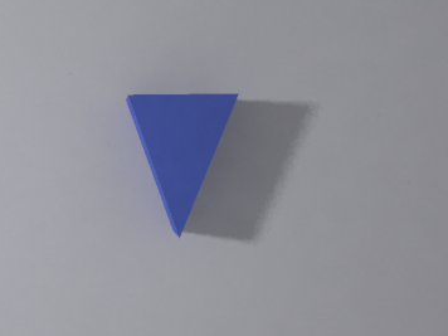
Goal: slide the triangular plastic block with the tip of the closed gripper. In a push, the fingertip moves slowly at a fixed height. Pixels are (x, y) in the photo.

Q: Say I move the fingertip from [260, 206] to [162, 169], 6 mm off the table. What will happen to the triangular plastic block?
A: It slides, and turns clockwise by about 40° (seen from above).
